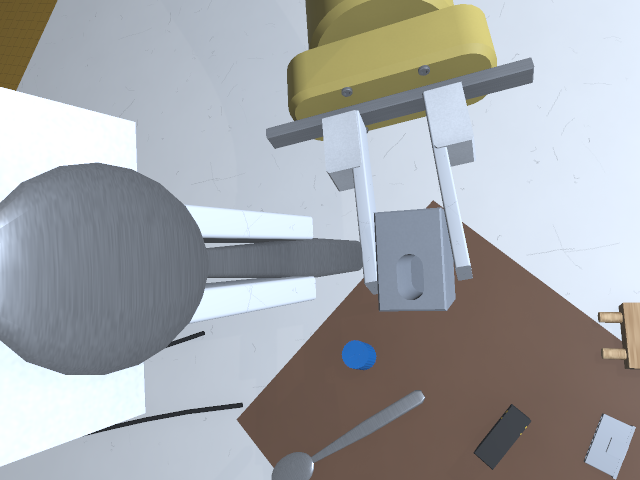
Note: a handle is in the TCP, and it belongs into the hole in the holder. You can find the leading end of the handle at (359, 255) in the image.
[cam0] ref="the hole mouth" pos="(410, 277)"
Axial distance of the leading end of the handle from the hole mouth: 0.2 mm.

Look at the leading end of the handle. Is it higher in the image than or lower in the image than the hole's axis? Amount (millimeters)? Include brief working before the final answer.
Leading end at (359, 255), hole at (410, 277)
Gap along the axis ≈ 0.2 mm
Pushed straight in, it lands at (359, 255)
Its miss has a component of 20.9 px toward the top of the picture
Scale that way ≈ 2.66 px/mm
Offset = 20.9 / 2.66 = 7.9 mm
So: higher, 7.9 mm

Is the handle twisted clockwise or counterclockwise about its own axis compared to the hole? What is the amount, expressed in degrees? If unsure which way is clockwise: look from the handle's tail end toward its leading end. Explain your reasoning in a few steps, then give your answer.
Across its leading end, its midline runs from (358, 246) to (359, 264)
Matched to the hole, that would run from (358, 246) to (359, 264)
So it's rolled about 0°
So: 0°
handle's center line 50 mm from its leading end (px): (315, 257)
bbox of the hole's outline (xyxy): [396, 254, 424, 300]
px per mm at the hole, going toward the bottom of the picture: 2.7
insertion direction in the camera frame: [0.33, 0.02, 0.95]
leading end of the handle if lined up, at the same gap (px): (410, 277)
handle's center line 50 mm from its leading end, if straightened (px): (315, 257)
